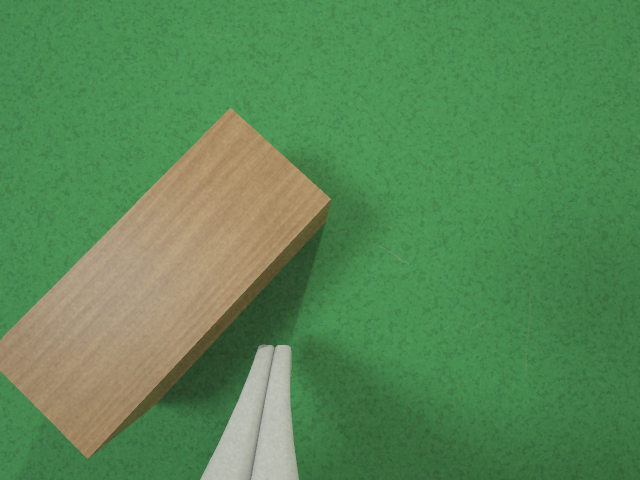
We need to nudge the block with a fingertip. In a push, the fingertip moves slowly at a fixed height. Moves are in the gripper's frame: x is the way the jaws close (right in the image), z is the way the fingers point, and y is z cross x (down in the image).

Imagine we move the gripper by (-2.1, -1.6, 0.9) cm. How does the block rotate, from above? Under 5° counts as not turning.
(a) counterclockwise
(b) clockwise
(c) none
c

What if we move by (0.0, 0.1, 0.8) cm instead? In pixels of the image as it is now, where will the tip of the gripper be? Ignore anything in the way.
(278, 343)
